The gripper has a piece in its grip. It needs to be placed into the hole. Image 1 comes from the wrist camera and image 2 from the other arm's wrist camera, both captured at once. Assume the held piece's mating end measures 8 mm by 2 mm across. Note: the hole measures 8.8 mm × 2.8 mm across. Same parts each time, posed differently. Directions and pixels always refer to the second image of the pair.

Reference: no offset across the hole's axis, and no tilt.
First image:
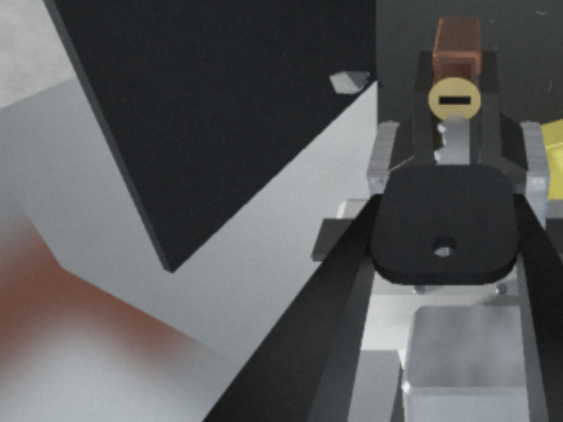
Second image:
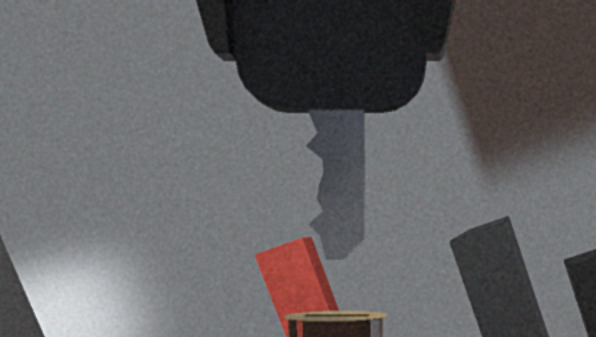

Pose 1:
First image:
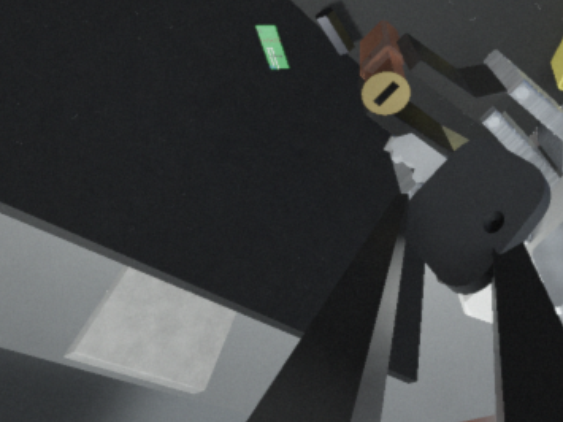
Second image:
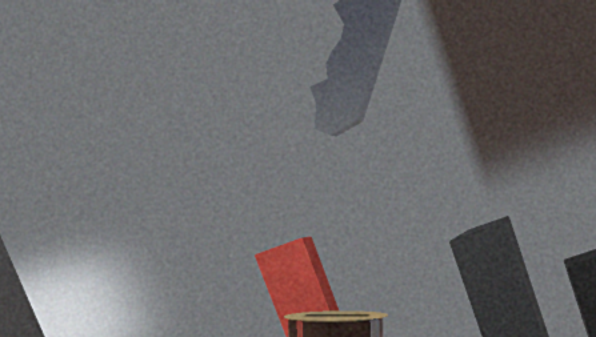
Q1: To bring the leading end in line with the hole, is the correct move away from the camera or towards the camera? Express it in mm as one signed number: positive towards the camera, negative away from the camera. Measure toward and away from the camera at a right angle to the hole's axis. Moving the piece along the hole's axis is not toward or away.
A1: -1.8

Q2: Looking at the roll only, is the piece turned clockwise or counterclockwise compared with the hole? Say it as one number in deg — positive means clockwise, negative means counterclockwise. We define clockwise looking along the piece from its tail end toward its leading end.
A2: 12.2

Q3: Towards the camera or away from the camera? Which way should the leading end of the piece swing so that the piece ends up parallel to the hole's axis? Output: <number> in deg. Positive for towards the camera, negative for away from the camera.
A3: 13.6

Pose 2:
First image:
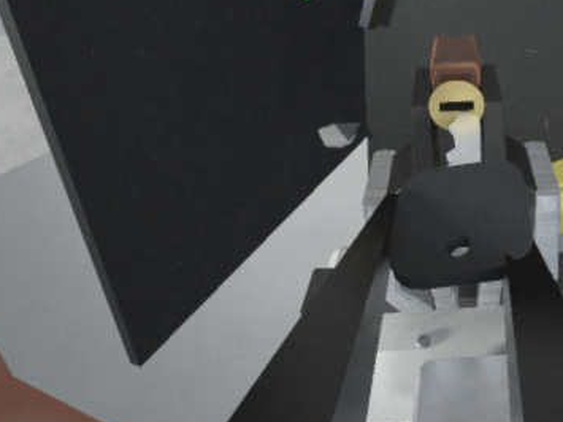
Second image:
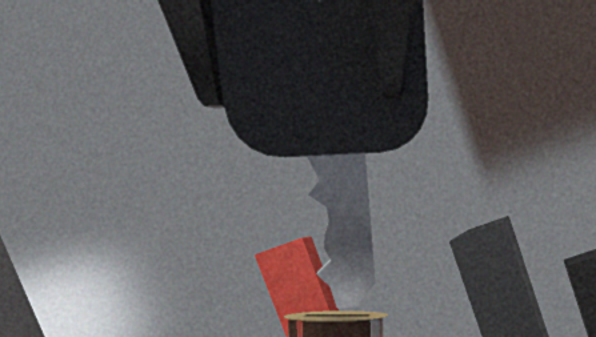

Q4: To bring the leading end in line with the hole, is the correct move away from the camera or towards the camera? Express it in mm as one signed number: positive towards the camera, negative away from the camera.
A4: -2.5

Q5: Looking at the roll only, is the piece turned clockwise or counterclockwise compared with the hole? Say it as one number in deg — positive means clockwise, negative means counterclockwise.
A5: -8.6

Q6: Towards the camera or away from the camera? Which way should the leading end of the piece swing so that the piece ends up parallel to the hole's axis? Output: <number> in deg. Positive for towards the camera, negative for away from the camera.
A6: 7.2

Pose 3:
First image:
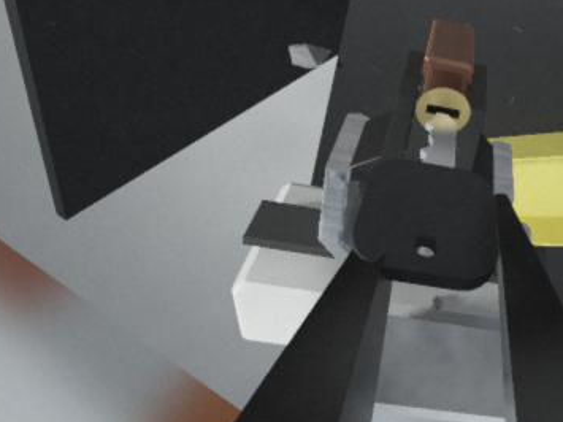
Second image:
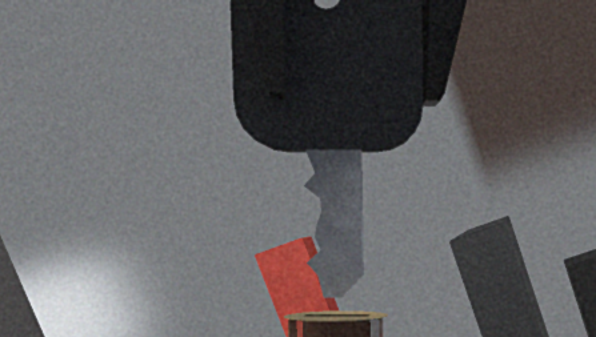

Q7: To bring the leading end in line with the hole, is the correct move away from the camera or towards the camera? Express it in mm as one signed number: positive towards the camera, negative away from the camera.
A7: 0.1

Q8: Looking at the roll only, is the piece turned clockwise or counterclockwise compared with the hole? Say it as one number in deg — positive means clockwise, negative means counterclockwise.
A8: 0.0

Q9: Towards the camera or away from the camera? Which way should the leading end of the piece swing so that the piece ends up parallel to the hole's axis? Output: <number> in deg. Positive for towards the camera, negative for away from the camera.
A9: 0.0
